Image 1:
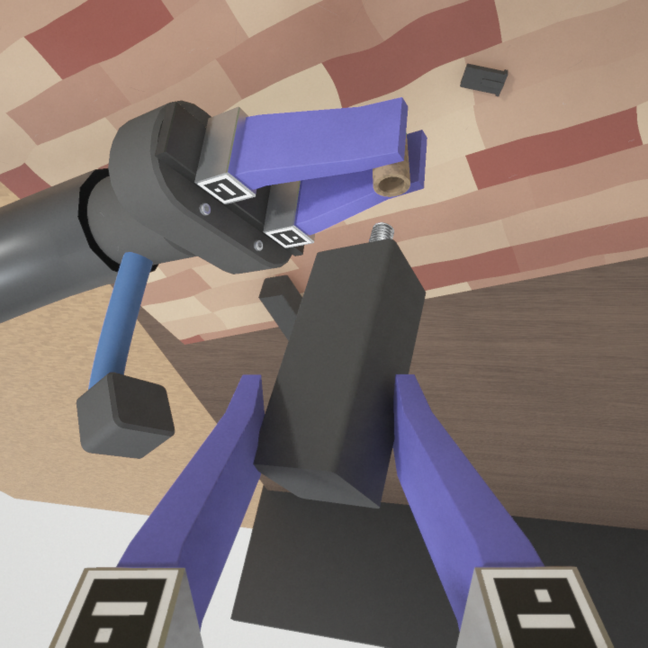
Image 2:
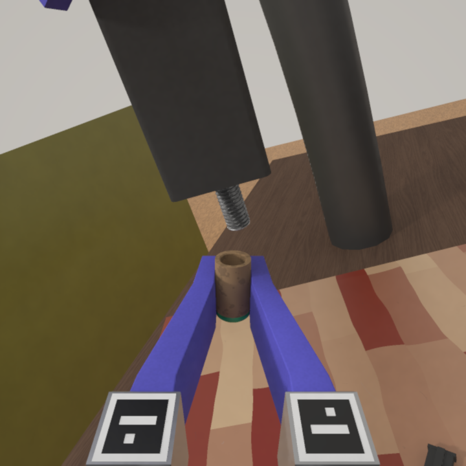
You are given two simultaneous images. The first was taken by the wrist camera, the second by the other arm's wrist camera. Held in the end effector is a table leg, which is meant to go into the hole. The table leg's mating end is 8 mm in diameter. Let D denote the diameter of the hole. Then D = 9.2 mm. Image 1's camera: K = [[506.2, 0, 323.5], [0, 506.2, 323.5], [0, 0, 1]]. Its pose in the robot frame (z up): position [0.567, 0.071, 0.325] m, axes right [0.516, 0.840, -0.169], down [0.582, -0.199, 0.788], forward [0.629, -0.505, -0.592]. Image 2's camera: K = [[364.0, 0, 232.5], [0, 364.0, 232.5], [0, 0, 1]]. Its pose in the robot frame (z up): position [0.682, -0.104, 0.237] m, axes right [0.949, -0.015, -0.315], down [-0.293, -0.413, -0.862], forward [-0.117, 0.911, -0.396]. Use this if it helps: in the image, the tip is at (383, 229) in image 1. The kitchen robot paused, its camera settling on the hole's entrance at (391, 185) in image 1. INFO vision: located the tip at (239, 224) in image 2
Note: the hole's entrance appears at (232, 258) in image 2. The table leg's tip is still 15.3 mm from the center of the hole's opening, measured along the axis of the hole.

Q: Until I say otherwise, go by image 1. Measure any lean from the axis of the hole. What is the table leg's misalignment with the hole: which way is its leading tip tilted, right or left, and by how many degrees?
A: Right, 13.3 degrees

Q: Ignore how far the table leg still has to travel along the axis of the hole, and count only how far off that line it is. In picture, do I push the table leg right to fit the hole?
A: Yes

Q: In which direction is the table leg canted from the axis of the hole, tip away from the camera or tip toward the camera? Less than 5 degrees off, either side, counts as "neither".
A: Away

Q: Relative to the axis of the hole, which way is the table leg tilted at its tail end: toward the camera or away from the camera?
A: Toward

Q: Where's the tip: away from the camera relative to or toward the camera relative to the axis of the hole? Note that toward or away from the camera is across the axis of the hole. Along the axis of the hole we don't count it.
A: Away

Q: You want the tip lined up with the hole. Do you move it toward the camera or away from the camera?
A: Toward
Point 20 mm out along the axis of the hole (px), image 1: (394, 235)
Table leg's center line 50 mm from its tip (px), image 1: (350, 351)
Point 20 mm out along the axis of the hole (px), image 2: (232, 206)
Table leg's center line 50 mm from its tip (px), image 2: (185, 65)
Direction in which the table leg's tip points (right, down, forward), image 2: [0.28, 0.81, 0.51]
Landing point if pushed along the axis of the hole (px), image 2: (238, 265)
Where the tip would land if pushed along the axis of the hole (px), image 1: (381, 193)

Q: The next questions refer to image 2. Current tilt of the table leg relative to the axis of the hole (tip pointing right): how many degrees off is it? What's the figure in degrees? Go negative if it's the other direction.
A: 16.4

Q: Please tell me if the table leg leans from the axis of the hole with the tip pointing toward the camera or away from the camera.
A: Away

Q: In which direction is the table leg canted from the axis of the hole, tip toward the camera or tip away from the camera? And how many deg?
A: Away, 7.8 degrees
